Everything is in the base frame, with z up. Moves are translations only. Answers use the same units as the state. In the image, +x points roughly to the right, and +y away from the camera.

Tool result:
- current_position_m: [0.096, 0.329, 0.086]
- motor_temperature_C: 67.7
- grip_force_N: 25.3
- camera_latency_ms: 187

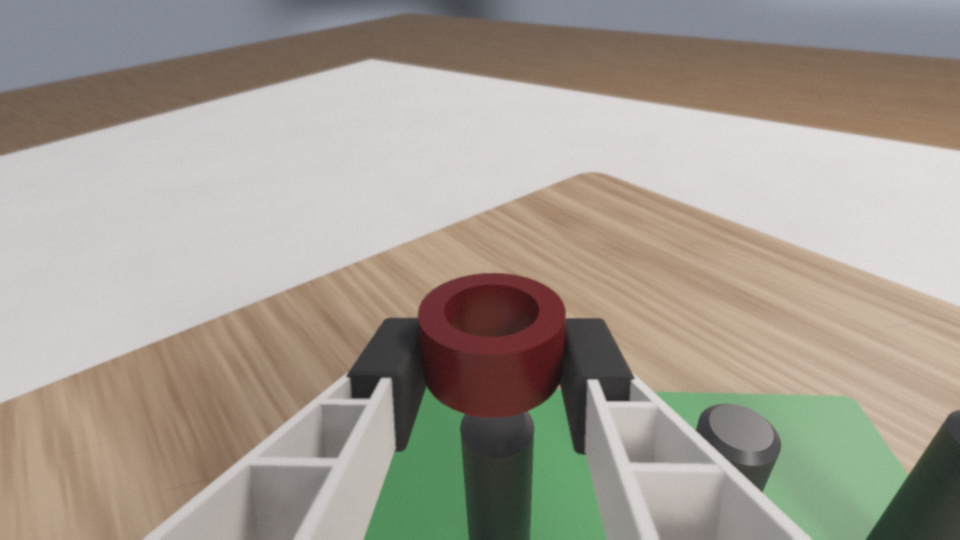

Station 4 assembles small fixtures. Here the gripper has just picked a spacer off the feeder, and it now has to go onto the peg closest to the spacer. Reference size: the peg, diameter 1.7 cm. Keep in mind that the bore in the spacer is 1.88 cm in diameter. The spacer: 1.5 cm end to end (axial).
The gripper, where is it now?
[0.096, 0.329, 0.086]
